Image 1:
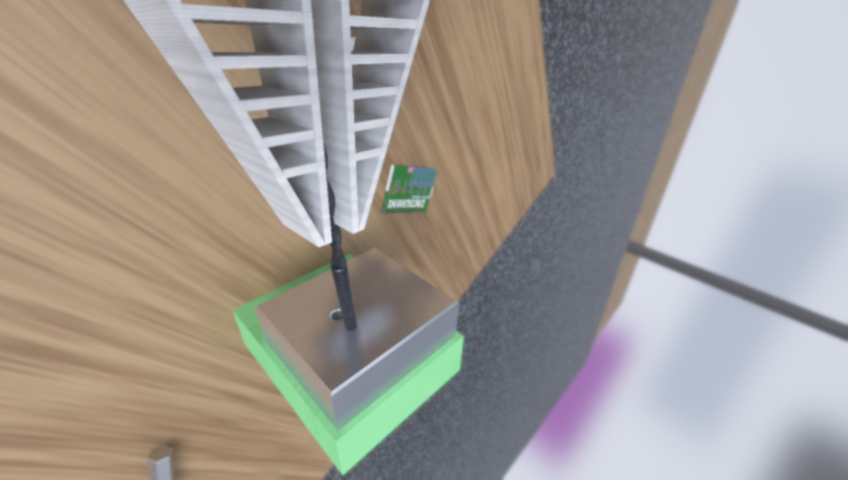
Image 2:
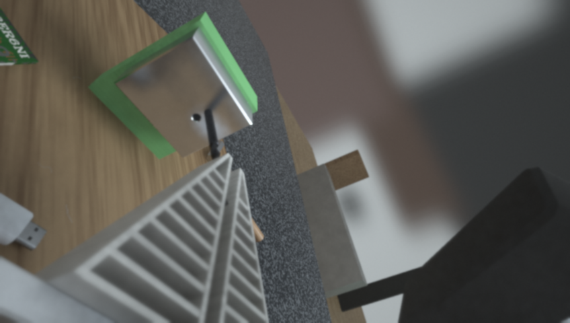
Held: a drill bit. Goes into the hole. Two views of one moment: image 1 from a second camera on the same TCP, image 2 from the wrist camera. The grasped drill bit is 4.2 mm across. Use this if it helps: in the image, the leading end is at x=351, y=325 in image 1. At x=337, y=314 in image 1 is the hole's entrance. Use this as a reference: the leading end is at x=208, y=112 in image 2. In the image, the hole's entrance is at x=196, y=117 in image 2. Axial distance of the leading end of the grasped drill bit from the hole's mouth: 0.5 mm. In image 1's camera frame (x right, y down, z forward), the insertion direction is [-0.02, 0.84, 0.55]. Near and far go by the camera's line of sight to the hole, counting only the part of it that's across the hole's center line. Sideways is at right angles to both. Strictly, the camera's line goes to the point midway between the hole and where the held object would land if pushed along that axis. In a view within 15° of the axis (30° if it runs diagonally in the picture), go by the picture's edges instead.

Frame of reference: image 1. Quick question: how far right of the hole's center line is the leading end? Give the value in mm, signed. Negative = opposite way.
3.5

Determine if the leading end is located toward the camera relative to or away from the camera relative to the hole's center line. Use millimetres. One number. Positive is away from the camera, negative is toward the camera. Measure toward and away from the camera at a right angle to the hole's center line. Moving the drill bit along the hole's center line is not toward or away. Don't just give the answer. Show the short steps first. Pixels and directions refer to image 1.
Image 1: leading end at x=351, y=325, hole at x=337, y=314
Image 2: leading end at x=208, y=112, hole at x=196, y=117
Let g be the gap along the axis, d the offset away from image 1's camera, and s the offset to the right in image 1
s ≈ 3.5 mm
In image 1 it looks -4.0 mm out along the axis: 0.72 g + 0.69 d - 0.01 s = -4.0
In image 2 it looks 4.5 mm across the axis (right is positive): -0.93 d - 0.37 s = 4.5
Solving: g = 0.5 mm, d = -6.2 mm
=> -6.2

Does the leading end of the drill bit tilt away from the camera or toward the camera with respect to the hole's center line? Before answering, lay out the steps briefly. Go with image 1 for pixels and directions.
Leading end at x=351, y=325
30 mm back along its center line: x=338, y=261
If it were straight, that would be at x=341, y=245
The difference has a component of 13.6 px toward the camera
At about 2.2 px/mm, that's 13.6 / 2.2 = 6.2 mm
Its rear end leans asin(6.2 / 30) = 12° that way, so its leading end points away from the camera
=> away

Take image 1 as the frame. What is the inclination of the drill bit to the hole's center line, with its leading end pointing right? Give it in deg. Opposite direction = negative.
3
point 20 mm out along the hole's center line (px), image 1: x=330, y=265
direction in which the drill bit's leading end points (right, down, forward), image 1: [-0.03, 0.70, 0.71]
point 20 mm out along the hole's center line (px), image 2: x=189, y=139
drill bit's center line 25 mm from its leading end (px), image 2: x=213, y=140
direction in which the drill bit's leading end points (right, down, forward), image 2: [-0.28, -0.63, 0.73]
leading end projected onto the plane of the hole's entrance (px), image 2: x=208, y=111
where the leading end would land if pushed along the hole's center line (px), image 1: x=351, y=326
